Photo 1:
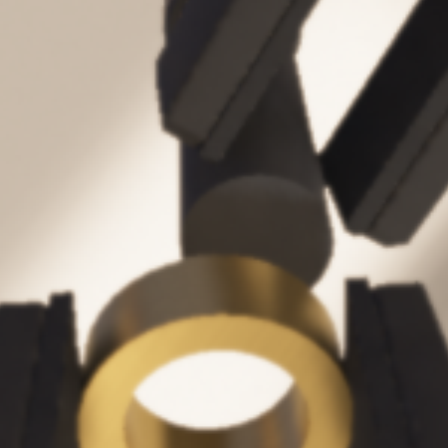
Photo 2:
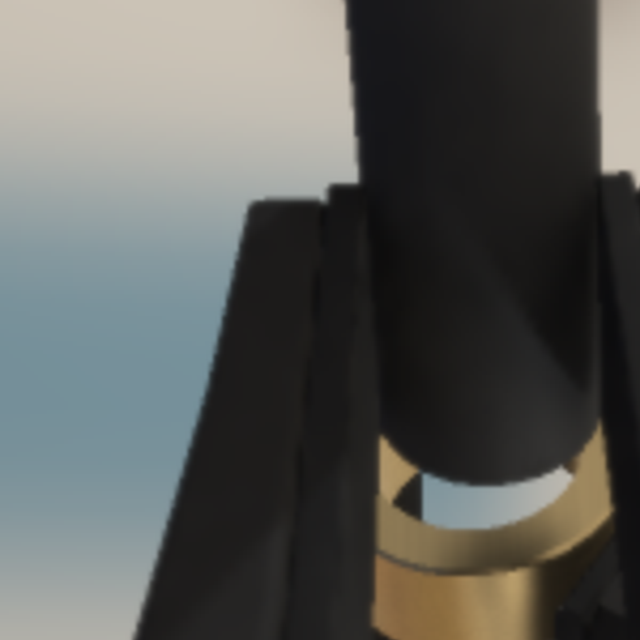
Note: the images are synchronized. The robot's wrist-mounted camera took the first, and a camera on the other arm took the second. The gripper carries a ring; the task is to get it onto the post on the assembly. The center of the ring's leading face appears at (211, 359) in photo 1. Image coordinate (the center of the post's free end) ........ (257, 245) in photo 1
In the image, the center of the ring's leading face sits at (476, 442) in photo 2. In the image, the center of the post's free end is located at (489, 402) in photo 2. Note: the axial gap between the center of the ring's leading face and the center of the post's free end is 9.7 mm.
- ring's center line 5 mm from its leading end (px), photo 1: (214, 399)
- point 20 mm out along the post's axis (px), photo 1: (272, 381)
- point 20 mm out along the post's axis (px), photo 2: (499, 629)
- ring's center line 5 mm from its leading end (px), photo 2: (483, 494)
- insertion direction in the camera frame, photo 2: [-0.04, -0.88, -0.46]
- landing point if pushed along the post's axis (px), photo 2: (471, 330)
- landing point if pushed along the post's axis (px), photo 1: (208, 295)

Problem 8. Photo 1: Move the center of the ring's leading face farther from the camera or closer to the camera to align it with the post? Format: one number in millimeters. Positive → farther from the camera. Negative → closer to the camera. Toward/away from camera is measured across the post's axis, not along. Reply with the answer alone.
-5

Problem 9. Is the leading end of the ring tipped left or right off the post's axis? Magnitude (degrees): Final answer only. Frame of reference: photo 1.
left, 1.2 deg

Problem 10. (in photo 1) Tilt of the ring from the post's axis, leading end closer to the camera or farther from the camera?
closer

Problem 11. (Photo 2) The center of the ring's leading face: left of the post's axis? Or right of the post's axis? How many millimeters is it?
left, 1 mm
